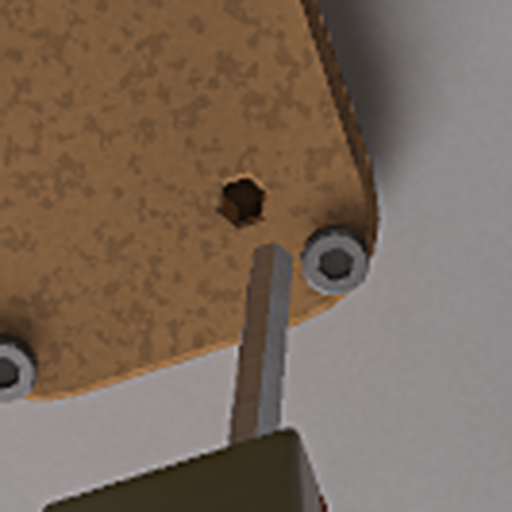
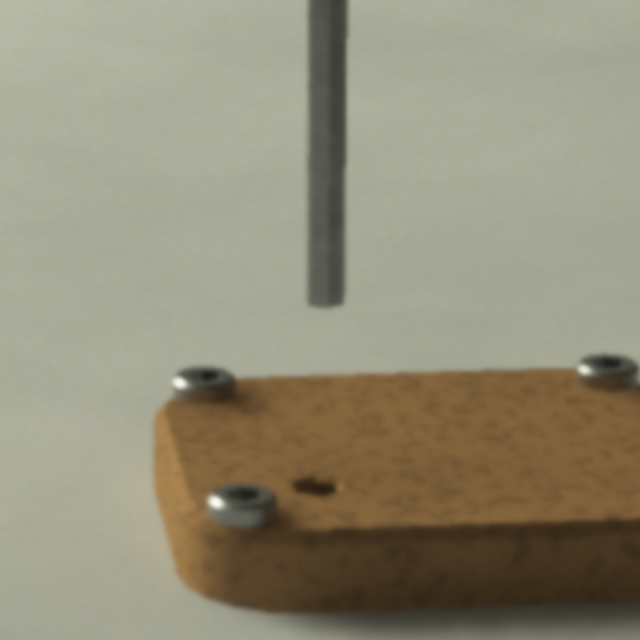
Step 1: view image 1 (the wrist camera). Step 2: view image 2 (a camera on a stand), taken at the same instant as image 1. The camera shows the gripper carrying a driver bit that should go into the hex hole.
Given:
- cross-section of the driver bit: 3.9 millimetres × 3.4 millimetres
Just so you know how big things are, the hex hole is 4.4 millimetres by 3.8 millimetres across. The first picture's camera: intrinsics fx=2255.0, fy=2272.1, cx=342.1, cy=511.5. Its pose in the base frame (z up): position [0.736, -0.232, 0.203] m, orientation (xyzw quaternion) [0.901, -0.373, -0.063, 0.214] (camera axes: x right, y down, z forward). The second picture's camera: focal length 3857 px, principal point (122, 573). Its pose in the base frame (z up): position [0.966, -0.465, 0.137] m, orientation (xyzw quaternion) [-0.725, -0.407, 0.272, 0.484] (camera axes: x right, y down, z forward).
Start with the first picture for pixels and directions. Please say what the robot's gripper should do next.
Tilt the driver bit's tail end 3.2 degrees right, pivoting on its leading end. Move the driver bit 0.2 cm left and 0.1 cm away from the camera. Then push it straight in.
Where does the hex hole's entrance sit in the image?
(243, 201)
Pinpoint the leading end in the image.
(271, 262)
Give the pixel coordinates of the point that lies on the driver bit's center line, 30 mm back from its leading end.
(255, 413)
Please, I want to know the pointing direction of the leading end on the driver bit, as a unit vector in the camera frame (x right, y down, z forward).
[0.01, -0.45, 0.89]
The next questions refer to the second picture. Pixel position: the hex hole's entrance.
(317, 486)
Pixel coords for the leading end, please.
(324, 303)
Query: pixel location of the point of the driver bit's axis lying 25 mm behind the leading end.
(326, 28)
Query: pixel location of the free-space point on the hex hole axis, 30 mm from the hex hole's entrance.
(323, 173)
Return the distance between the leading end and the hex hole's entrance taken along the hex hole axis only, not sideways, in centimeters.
1.9 cm
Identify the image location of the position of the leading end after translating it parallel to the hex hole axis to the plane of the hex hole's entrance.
(320, 495)
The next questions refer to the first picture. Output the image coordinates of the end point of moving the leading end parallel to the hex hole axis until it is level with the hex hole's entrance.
(267, 193)
